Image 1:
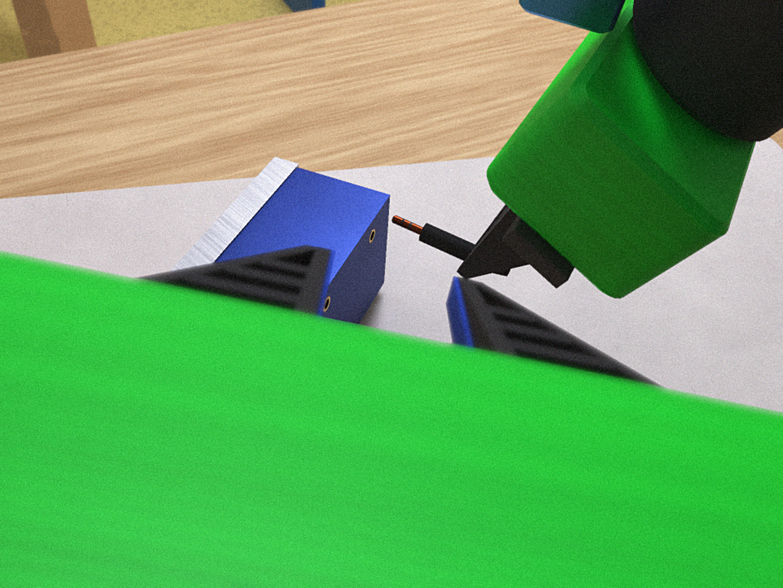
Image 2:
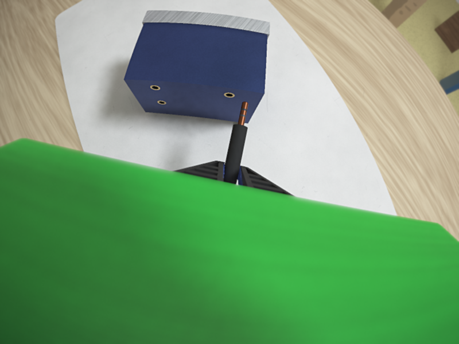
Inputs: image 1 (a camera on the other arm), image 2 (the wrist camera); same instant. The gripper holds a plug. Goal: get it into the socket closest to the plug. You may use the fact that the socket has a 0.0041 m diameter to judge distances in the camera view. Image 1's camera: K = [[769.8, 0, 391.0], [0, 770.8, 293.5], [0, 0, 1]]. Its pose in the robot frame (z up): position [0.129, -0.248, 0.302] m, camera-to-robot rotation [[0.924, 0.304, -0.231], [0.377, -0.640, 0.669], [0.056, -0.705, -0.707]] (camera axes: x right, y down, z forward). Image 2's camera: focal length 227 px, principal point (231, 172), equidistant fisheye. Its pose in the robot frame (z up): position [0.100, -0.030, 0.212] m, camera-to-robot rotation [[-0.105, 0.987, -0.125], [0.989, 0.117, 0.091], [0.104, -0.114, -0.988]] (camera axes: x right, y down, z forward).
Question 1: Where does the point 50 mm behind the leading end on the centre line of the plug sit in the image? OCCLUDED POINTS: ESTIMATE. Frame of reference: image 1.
(503, 268)
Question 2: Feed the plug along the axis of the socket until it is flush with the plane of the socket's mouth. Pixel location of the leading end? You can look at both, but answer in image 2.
(246, 93)
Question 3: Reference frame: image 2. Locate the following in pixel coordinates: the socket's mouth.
(229, 95)
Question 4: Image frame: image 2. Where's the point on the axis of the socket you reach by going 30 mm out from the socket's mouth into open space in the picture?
(223, 145)
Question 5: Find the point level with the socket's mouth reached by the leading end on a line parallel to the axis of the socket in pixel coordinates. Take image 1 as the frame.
(381, 214)
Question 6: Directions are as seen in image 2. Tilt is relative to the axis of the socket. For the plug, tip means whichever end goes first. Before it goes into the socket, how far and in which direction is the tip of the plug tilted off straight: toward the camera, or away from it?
4° toward the camera
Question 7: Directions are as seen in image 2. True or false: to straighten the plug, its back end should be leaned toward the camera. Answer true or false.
true
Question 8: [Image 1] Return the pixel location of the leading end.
(393, 218)
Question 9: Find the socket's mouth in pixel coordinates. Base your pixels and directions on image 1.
(372, 235)
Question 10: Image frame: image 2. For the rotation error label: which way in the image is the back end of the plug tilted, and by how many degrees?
Left, 6°
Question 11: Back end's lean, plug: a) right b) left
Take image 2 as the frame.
b
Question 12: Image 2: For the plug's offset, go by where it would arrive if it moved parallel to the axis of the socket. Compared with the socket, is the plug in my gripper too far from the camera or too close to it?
It's too close to the camera.
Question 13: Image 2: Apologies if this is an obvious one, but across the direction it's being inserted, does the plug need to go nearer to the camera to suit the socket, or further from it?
further
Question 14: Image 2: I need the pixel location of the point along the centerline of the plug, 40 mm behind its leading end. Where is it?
(230, 174)
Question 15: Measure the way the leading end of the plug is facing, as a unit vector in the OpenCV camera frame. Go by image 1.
[-0.88, -0.42, 0.23]
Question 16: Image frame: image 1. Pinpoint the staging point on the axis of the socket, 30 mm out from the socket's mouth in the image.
(440, 257)
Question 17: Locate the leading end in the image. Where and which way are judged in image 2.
(245, 102)
